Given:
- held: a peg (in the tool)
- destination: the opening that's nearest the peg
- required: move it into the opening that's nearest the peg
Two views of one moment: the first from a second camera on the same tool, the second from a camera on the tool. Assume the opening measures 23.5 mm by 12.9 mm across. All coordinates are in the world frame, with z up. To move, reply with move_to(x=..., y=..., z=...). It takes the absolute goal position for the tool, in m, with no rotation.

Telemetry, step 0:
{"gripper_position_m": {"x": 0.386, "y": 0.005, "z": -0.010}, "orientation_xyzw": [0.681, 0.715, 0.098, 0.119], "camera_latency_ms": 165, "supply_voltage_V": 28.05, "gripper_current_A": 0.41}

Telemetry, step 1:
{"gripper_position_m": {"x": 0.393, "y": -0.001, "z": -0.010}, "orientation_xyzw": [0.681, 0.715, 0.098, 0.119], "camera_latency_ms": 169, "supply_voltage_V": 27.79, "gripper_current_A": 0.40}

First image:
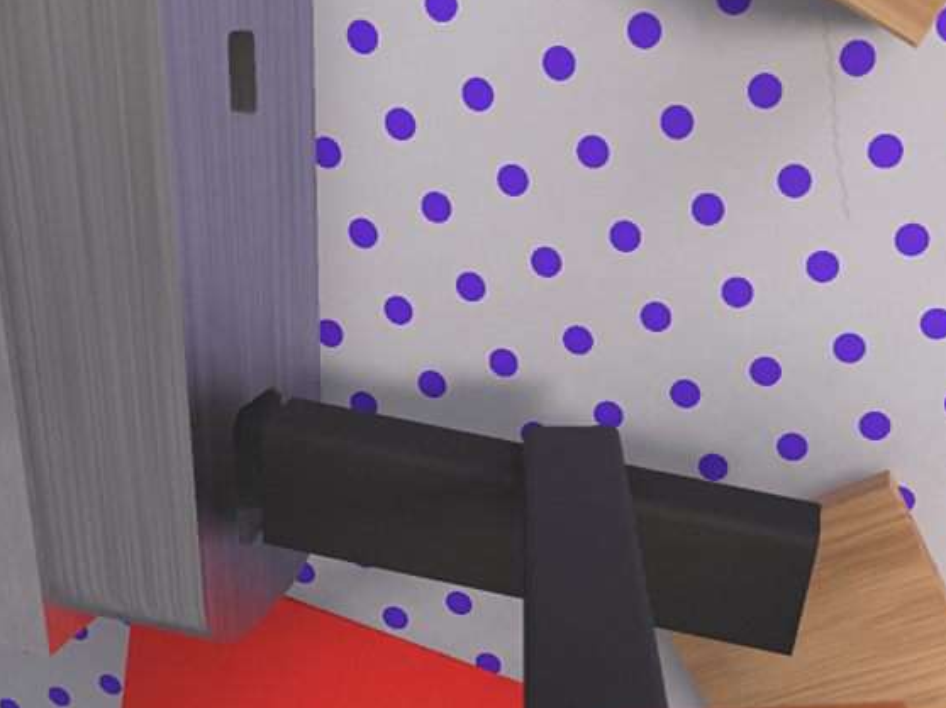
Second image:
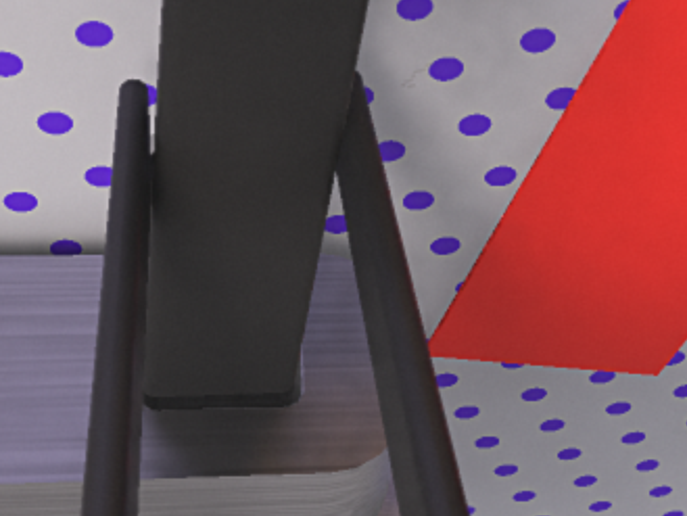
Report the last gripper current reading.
0.40 A

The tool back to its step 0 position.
move_to(x=0.386, y=0.005, z=-0.010)
